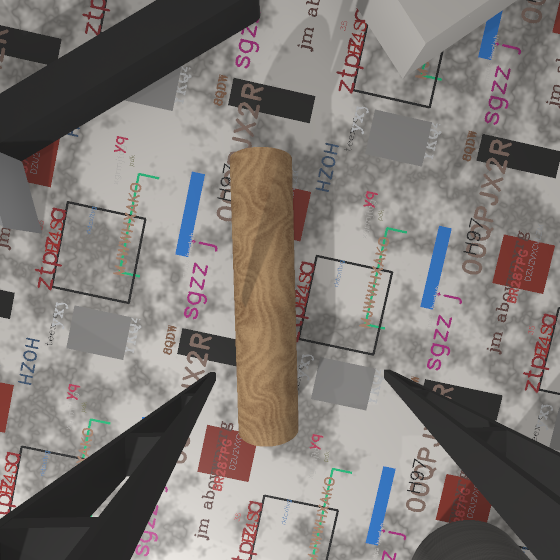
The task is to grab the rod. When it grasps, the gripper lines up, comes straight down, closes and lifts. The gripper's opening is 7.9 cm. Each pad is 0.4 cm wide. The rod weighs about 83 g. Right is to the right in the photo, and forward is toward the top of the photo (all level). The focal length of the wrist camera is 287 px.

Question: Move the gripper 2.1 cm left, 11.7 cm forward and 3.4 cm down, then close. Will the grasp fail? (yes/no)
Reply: yes

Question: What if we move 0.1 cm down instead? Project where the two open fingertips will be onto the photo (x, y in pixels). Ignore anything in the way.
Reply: (216, 375) and (382, 372)

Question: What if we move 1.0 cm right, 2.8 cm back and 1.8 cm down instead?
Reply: (243, 414) and (389, 411)

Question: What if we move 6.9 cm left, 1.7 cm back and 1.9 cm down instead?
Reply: (94, 393) and (241, 391)

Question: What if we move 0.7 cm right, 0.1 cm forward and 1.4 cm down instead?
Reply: (234, 364) and (386, 361)

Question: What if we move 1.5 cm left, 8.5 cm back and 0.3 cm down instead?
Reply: (186, 545) and (347, 542)

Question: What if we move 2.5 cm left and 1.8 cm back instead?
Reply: (163, 414) and (331, 411)

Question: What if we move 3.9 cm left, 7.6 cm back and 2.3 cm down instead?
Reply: (156, 495) and (297, 492)
